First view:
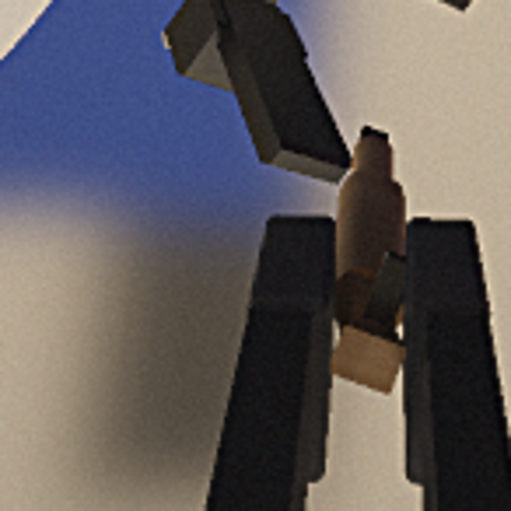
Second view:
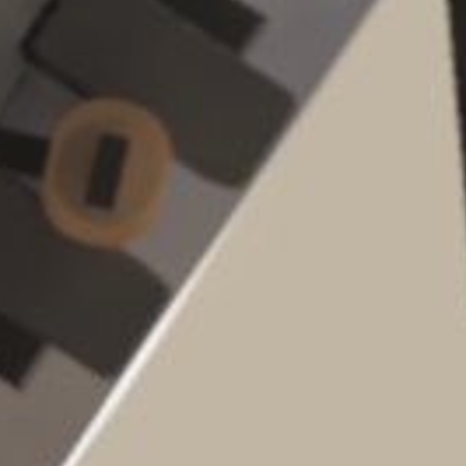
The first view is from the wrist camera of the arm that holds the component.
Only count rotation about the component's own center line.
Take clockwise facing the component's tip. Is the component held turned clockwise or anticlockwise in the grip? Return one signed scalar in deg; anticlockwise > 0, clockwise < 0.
20
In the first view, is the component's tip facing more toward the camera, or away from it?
away
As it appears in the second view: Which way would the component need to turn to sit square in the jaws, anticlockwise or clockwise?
clockwise
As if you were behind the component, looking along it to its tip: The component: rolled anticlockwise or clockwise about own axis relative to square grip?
clockwise
